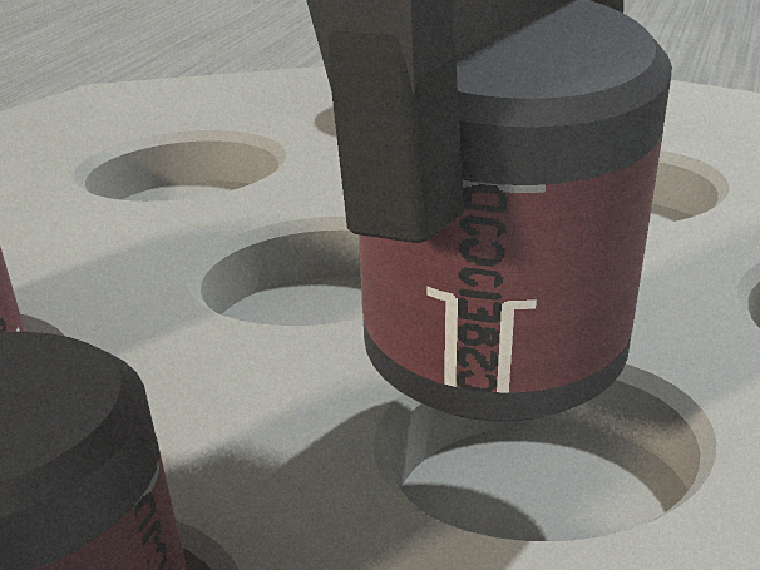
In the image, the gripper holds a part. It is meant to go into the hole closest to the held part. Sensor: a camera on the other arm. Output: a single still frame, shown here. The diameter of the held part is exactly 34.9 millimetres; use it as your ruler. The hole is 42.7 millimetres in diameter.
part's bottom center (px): (496, 347)
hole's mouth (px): (543, 434)
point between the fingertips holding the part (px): (504, 157)
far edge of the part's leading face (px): (498, 283)
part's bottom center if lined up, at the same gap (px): (543, 356)
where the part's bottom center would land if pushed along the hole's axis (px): (498, 424)

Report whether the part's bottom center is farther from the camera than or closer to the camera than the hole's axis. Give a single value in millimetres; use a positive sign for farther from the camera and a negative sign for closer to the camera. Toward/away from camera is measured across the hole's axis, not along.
2.7

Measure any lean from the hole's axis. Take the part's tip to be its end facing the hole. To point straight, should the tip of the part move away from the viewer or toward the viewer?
toward

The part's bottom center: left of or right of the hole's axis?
left

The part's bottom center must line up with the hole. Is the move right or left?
right

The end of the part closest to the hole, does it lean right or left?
It leans left.
